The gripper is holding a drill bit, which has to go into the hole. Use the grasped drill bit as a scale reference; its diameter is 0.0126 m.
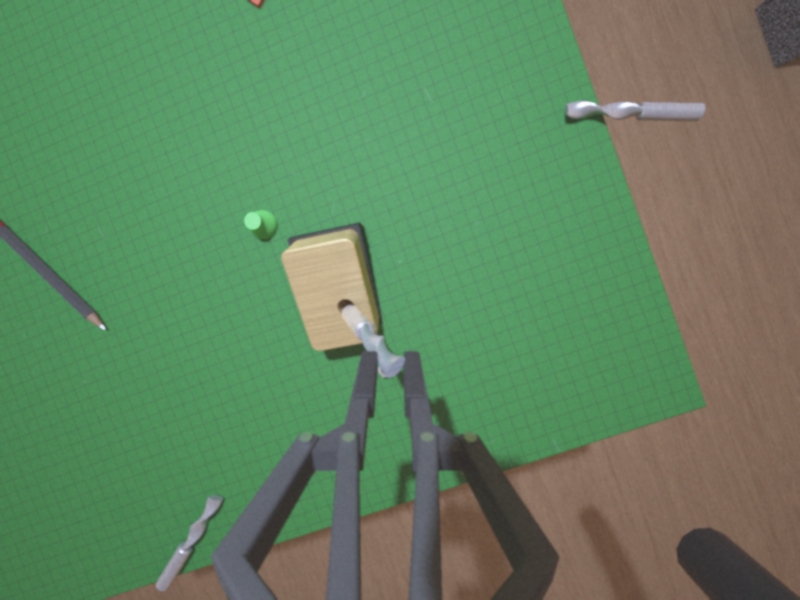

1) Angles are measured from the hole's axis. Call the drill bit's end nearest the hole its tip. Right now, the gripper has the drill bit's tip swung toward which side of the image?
Left
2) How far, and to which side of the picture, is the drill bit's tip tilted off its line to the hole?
16.0° to the left
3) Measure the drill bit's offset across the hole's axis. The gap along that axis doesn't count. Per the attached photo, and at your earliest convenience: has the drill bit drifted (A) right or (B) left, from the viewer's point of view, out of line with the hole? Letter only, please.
A
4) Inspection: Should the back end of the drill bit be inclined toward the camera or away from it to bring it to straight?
The back end should be inclined 14.6° away from the camera.
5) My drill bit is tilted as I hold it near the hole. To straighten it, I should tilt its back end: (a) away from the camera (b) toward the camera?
a
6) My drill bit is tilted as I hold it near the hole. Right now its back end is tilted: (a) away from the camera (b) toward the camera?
b
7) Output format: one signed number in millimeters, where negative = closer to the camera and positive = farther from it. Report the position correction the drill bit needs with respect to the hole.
-1.4
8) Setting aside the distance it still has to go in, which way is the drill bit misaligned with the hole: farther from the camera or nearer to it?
Farther
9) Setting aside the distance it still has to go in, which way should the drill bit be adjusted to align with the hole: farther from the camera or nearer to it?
Nearer
